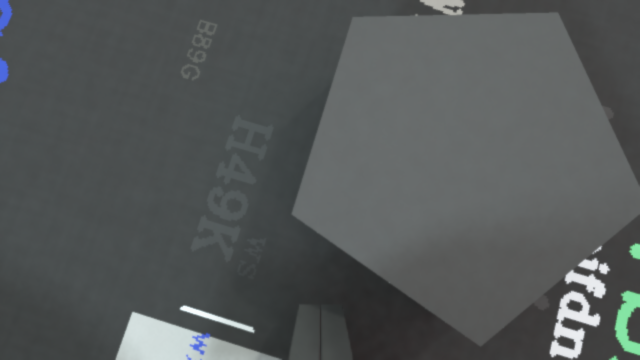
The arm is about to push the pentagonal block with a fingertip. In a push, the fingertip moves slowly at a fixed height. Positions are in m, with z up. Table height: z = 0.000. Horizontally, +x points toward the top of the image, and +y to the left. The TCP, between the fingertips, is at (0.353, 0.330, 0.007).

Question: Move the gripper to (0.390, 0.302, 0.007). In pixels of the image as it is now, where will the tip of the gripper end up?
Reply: (411, 202)

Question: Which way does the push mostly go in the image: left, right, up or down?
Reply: up

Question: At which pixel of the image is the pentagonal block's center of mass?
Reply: (444, 165)

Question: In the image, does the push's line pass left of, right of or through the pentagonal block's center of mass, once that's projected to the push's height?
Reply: Through it

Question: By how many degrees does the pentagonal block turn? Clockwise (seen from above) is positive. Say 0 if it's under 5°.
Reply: 0
